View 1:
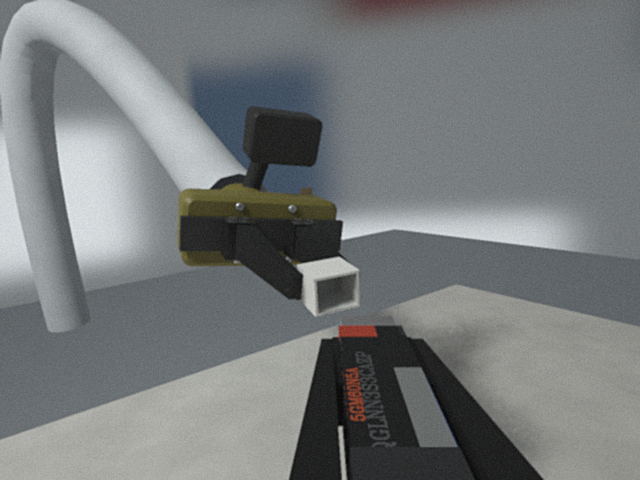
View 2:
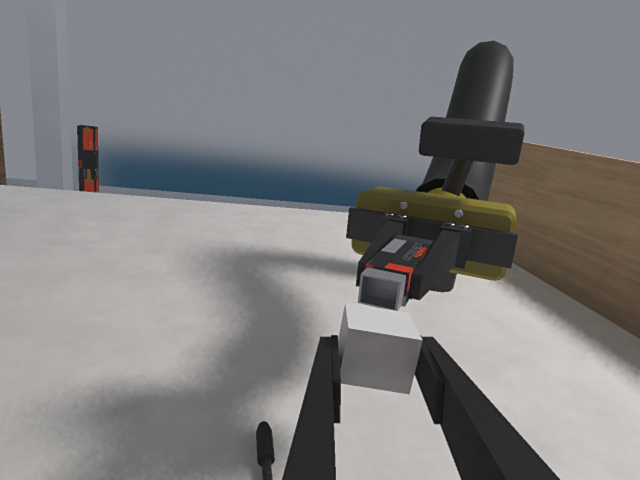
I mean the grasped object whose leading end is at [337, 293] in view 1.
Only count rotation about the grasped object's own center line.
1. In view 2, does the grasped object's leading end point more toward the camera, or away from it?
Away
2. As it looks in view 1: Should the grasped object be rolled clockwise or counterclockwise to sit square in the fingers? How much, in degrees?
Clockwise, 10 deg
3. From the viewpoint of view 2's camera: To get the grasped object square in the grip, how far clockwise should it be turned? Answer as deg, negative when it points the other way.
-10
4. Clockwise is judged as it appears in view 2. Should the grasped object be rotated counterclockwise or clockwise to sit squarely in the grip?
Counterclockwise
